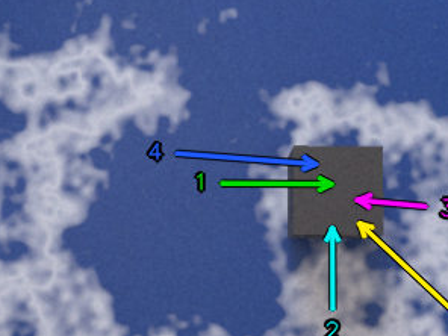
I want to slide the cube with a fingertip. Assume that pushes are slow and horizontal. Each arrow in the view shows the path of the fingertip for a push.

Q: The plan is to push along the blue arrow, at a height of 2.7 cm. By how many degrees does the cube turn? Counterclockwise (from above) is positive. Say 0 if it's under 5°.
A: -26
